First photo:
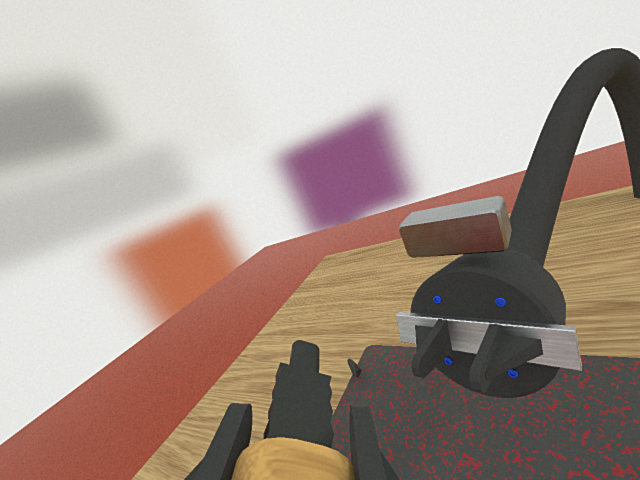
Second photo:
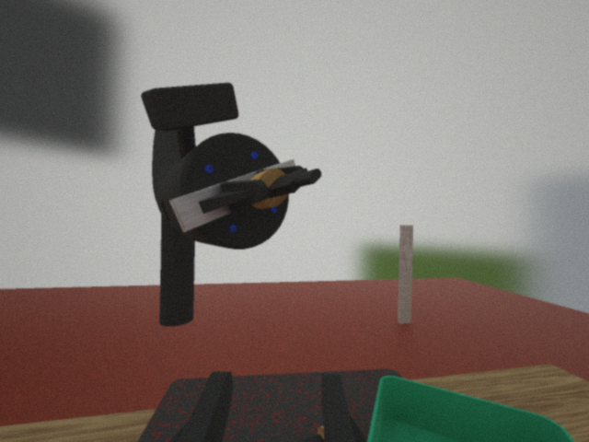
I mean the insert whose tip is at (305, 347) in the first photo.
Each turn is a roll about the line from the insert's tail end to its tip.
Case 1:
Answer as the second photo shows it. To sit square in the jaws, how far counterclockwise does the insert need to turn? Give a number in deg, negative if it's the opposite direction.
-19
